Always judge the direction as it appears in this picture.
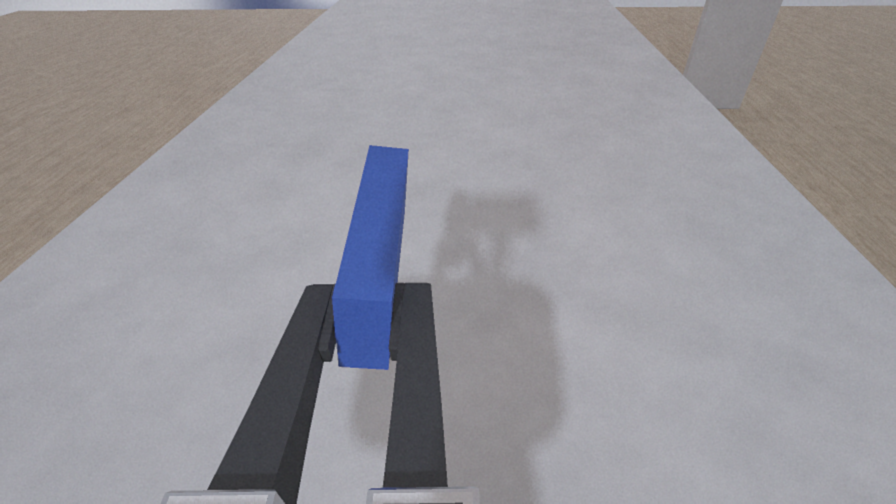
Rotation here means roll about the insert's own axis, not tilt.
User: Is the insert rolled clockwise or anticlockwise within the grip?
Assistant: clockwise
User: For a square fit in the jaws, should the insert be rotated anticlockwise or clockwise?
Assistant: anticlockwise
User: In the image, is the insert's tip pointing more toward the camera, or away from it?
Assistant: away
